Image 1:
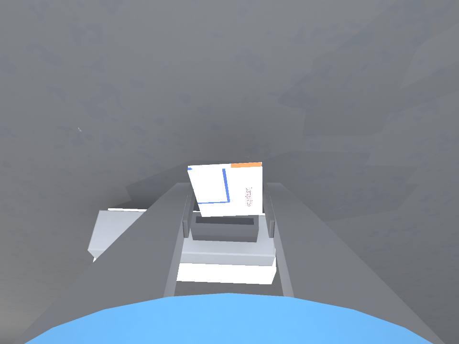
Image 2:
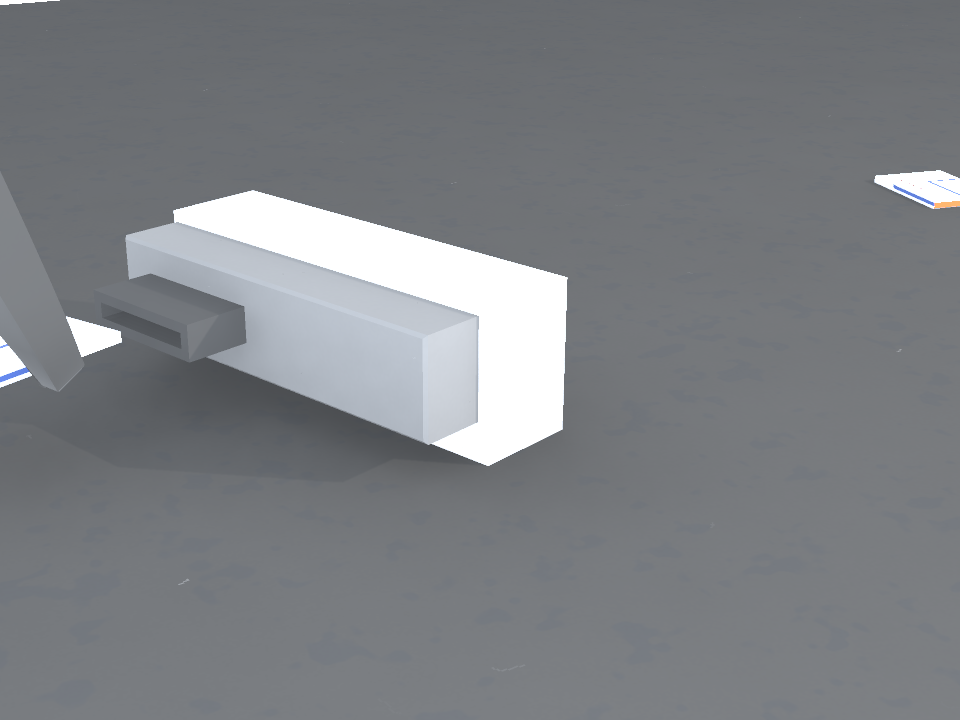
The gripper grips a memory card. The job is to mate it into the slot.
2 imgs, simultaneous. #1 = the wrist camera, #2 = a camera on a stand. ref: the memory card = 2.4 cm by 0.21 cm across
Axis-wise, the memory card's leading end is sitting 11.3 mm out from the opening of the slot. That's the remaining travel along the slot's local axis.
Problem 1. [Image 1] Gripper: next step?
Tilt the memory card's tail end 4.7° right, pivoting on its leading end. Roll it 2.1° clockwise, as seen from its tail end. Shift the memory card 3 mm left and 3 mm away from the camera. Then slide it straight in.
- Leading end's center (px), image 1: x=231, y=213
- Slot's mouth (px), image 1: x=224, y=220
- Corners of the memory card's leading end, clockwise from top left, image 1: x=202, y=212, x=261, y=210, x=262, y=214, x=202, y=217
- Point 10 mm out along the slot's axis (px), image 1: x=224, y=209
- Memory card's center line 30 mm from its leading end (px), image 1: x=225, y=169
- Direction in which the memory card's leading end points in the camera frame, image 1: [0.08, 0.58, 0.81]
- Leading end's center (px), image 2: x=79, y=324
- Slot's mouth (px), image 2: x=140, y=325
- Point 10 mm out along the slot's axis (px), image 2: x=96, y=338
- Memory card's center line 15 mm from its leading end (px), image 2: x=12, y=348
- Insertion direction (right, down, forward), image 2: [0.66, -0.27, 0.70]
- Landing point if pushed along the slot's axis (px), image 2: x=129, y=309
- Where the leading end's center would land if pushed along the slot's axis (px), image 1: x=231, y=225
